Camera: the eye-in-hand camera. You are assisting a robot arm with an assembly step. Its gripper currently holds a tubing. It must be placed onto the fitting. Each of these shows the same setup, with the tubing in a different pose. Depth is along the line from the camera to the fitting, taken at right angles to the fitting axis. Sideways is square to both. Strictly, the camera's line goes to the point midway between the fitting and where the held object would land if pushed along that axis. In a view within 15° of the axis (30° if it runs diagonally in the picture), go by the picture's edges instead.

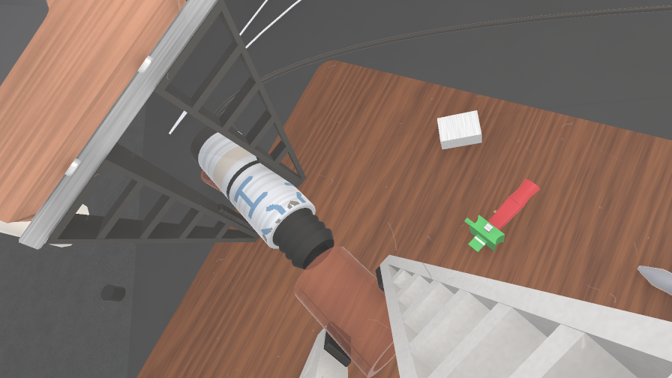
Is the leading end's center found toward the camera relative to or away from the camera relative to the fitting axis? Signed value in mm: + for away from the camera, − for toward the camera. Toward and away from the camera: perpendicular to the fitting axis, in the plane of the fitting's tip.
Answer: 2
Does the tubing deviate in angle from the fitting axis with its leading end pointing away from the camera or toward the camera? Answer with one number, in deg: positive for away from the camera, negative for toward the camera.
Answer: 2.3
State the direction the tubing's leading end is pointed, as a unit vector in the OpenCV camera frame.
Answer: [-0.67, -0.57, 0.48]

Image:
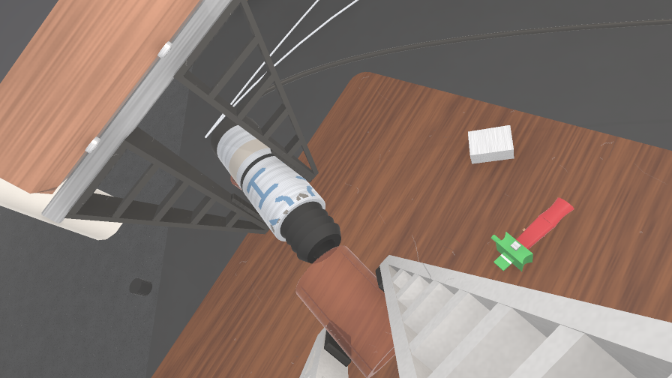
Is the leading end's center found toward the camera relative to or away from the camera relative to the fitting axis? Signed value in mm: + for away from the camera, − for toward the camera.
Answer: 3
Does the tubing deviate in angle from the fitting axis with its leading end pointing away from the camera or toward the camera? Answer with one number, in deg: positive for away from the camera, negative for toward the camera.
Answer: -5.0
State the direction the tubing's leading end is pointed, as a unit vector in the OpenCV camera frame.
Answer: [-0.65, -0.61, 0.44]

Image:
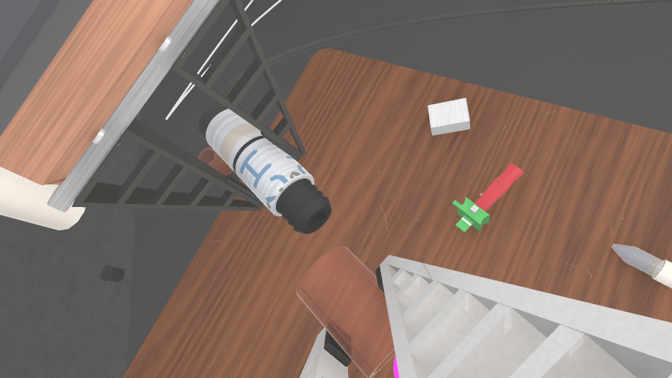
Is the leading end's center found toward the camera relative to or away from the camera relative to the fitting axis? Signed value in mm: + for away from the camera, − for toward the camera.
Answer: -7
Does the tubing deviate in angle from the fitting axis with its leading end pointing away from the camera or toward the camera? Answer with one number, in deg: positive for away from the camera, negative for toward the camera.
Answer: 0.0
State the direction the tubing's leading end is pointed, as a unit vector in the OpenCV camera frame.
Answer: [-0.66, -0.62, 0.42]

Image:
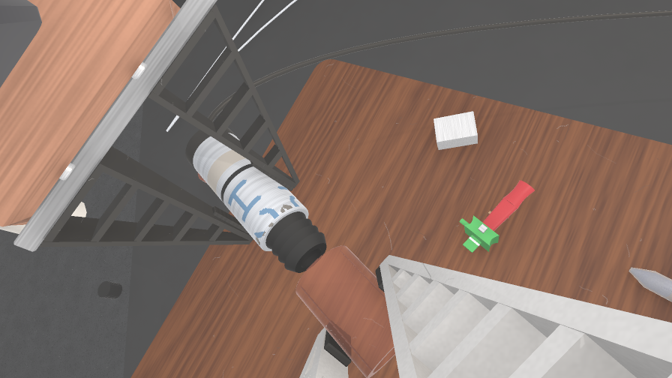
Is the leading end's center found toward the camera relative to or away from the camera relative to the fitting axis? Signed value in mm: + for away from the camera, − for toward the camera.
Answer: 0
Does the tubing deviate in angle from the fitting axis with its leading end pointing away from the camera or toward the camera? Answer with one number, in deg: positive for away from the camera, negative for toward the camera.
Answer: 0.0
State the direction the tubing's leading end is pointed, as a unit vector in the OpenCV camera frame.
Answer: [-0.65, -0.61, 0.44]

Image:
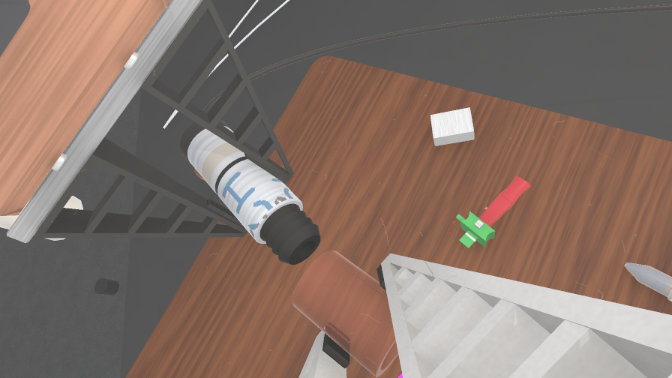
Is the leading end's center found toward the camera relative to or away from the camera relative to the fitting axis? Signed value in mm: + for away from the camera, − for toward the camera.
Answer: 2
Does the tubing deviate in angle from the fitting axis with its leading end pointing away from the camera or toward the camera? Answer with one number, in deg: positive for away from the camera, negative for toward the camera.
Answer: 3.5
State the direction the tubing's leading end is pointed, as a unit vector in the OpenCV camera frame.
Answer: [-0.75, -0.47, 0.46]

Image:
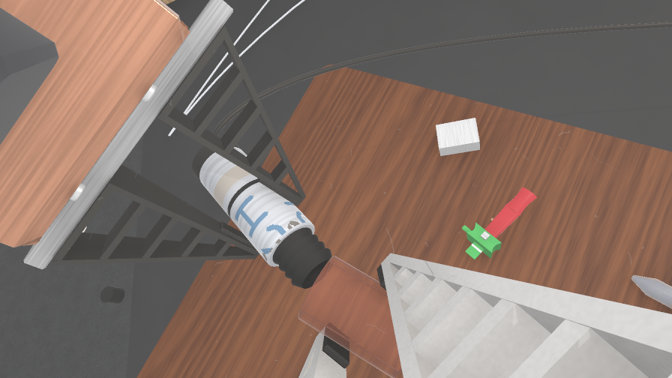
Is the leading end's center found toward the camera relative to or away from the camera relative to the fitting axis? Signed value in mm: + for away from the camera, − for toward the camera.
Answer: -6
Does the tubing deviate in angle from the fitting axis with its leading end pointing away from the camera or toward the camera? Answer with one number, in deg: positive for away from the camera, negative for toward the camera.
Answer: -12.3
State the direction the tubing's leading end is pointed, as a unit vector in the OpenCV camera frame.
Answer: [-0.86, -0.47, 0.18]

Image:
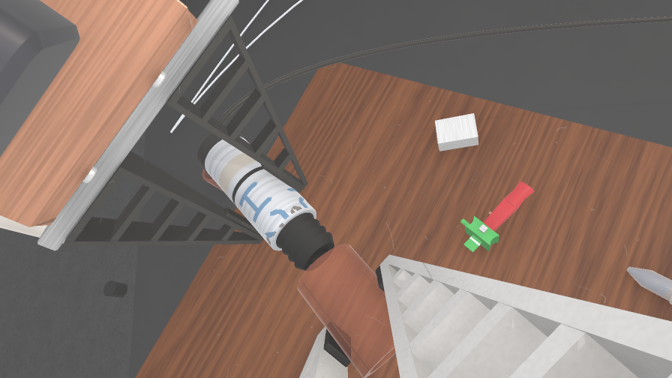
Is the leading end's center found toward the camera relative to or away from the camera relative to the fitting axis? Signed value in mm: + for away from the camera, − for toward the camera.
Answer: -6
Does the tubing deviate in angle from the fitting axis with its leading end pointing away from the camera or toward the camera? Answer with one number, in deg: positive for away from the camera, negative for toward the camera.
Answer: -0.6
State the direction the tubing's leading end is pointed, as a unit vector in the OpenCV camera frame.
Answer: [-0.61, -0.66, 0.44]

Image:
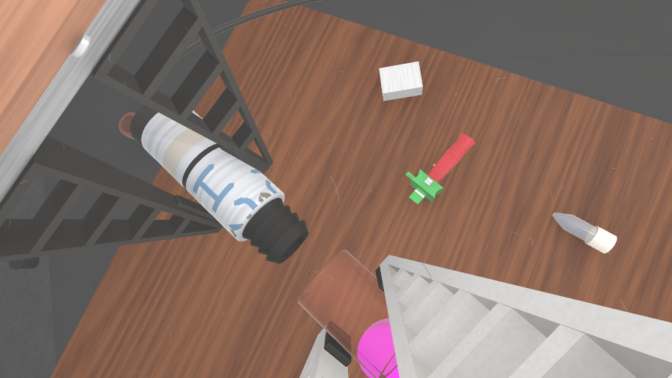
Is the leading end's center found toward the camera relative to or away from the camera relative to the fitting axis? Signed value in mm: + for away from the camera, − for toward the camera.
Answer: 5
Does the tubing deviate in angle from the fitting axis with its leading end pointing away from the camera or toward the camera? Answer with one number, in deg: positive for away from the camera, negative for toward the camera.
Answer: 2.4
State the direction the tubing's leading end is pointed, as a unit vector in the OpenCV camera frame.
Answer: [-0.73, -0.63, 0.25]
